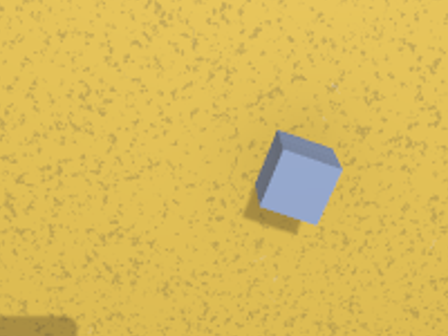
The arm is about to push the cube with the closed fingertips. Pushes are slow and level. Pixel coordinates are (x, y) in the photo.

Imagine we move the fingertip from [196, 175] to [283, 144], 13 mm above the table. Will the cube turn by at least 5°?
Yes.
